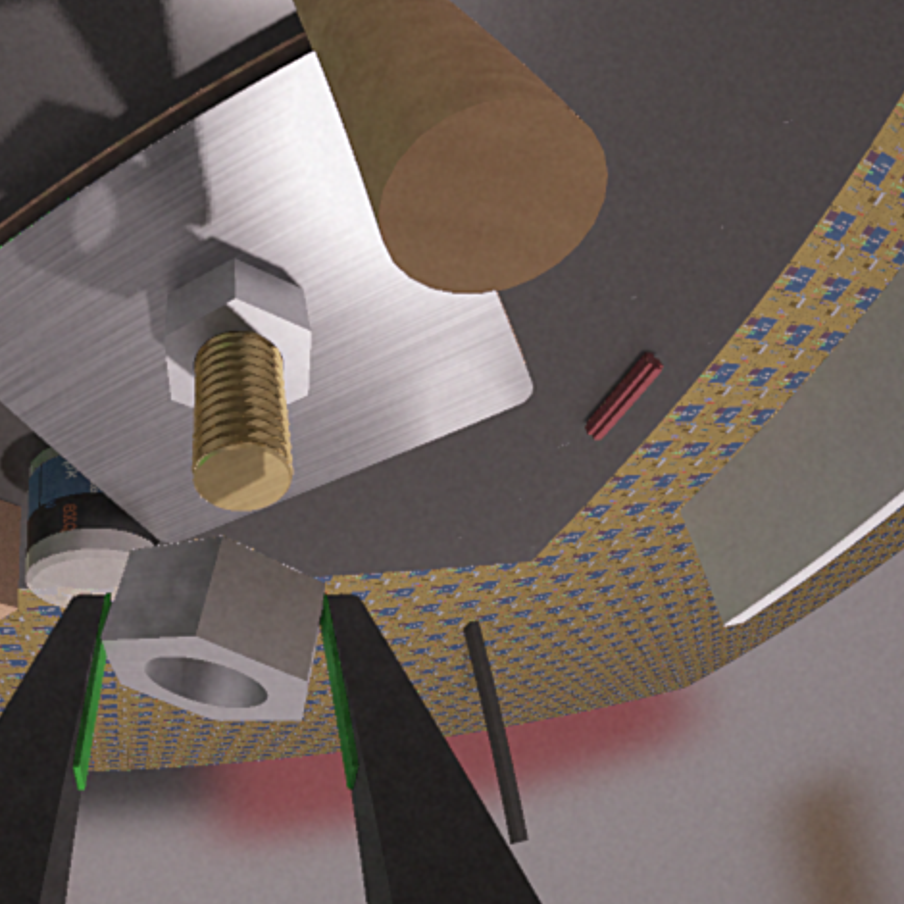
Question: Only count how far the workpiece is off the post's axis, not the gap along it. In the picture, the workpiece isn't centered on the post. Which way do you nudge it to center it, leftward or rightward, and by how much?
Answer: Rightward, 2.9 mm
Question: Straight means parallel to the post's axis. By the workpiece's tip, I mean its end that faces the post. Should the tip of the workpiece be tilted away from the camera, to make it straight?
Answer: Yes
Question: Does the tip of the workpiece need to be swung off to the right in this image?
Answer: No.
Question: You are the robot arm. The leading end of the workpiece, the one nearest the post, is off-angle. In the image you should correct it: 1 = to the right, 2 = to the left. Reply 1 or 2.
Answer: 2
